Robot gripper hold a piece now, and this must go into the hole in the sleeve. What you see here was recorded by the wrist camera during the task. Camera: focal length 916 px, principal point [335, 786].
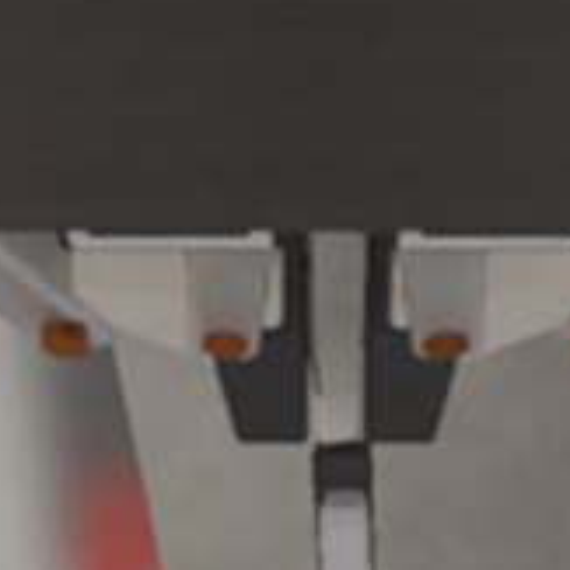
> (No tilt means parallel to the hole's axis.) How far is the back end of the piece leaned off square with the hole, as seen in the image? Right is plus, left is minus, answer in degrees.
3°

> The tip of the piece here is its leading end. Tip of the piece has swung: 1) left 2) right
1

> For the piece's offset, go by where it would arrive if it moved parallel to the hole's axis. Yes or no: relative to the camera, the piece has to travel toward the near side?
No

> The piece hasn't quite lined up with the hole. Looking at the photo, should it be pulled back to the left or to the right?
It should be pulled back to the right.

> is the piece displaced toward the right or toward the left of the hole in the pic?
toward the left

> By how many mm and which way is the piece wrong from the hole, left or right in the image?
0.8 mm left
